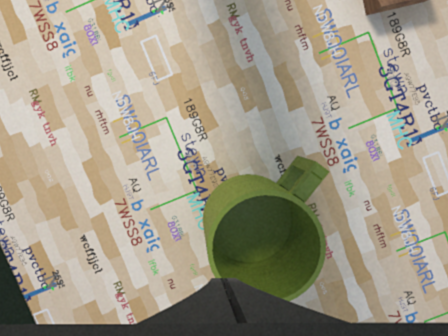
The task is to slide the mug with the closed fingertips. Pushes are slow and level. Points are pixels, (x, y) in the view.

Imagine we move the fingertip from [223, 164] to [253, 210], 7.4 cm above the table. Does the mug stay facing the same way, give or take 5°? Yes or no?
Yes

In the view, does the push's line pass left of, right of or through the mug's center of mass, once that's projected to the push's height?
Through it

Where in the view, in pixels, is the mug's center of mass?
[259, 224]

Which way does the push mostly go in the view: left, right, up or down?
down
